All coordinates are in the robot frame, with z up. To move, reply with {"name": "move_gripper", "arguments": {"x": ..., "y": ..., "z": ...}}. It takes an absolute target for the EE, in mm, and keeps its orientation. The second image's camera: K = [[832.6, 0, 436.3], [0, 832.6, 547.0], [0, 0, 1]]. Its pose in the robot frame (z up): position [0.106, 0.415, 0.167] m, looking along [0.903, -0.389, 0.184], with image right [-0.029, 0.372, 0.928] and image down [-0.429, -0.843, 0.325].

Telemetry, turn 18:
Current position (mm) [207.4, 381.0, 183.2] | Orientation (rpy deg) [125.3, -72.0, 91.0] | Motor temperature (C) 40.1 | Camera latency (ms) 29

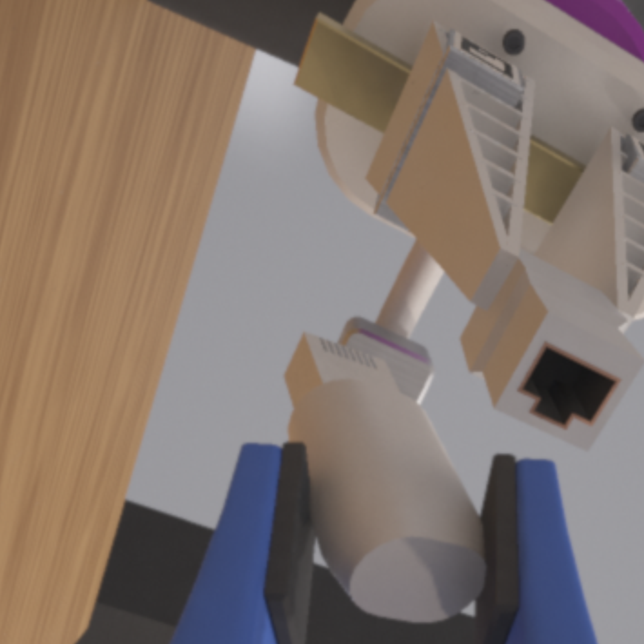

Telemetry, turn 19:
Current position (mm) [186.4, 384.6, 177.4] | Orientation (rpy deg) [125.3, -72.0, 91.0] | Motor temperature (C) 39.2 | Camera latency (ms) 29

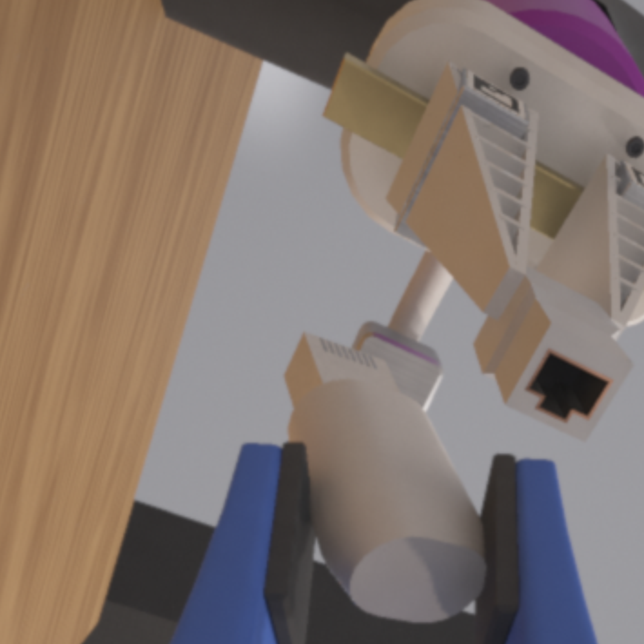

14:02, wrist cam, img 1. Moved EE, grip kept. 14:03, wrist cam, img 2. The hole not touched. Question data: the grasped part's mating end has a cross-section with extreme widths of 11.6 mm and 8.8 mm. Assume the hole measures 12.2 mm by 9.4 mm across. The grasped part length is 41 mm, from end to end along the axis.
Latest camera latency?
29 ms

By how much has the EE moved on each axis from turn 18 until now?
[-21.0, 3.6, -5.8]
